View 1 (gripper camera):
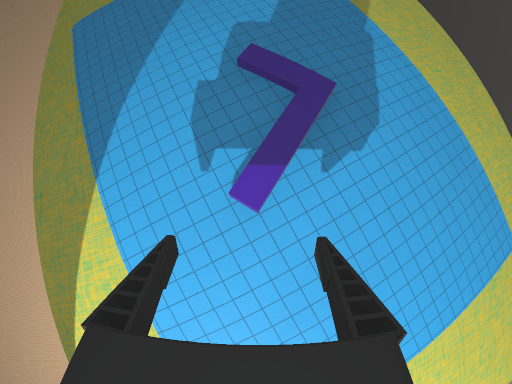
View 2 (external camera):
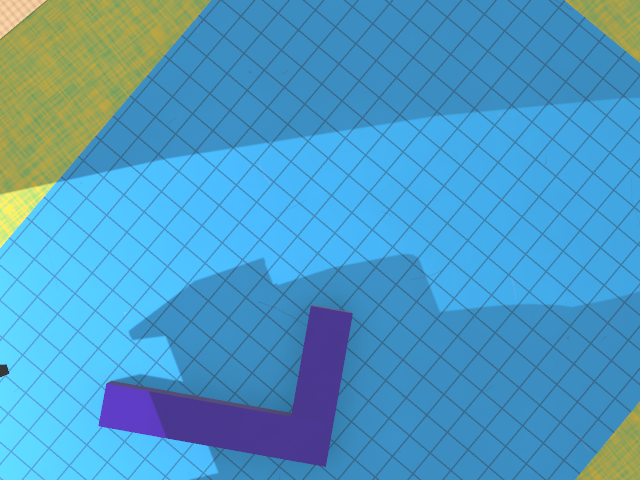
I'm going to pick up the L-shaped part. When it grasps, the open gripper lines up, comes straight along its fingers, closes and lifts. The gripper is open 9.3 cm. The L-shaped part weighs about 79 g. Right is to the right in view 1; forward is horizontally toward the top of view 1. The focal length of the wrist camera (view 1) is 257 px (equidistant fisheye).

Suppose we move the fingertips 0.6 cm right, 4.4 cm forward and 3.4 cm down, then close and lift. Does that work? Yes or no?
No
